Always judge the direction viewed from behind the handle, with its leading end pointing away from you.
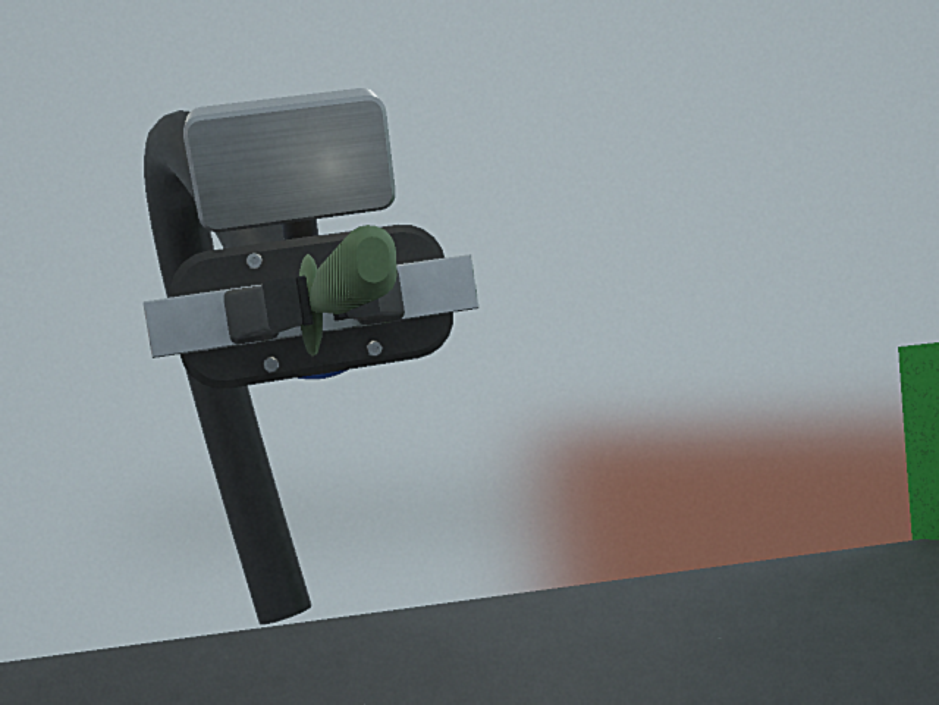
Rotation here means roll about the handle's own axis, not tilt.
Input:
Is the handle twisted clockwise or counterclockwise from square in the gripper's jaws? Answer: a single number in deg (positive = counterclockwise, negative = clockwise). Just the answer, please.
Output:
5.7

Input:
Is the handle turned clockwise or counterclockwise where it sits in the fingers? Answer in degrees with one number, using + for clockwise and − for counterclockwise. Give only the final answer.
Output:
-5.7
